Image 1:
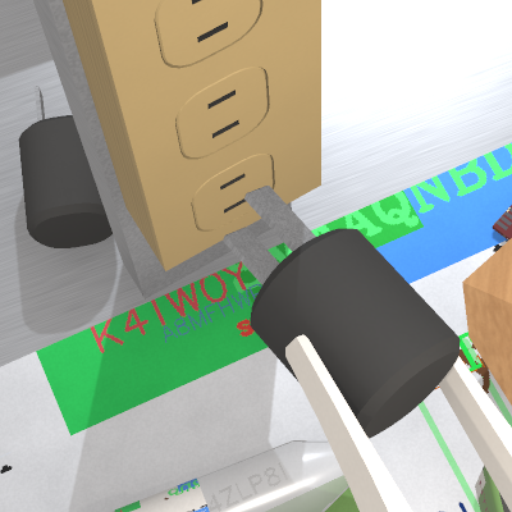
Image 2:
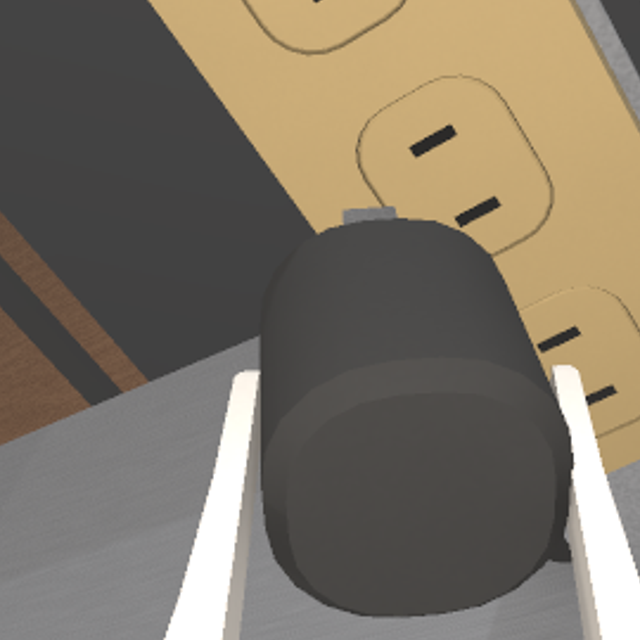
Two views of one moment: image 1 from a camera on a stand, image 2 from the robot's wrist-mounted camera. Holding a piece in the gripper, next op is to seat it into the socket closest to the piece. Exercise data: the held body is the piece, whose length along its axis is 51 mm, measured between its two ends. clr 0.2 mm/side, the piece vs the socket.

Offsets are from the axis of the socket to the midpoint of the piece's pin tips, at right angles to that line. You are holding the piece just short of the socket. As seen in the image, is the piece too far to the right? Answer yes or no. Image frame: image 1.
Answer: No
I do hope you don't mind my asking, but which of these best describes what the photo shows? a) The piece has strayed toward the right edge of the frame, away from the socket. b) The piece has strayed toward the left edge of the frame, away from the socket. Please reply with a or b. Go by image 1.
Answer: b
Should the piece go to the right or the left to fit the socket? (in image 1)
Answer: It should go to the right.
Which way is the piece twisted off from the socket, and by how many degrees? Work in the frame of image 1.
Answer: Clockwise, 30°
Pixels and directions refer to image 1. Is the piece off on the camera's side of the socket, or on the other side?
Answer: the camera's side
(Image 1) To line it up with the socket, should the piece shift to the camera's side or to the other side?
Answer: the other side
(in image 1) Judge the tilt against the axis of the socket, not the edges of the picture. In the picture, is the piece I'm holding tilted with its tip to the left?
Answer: Yes
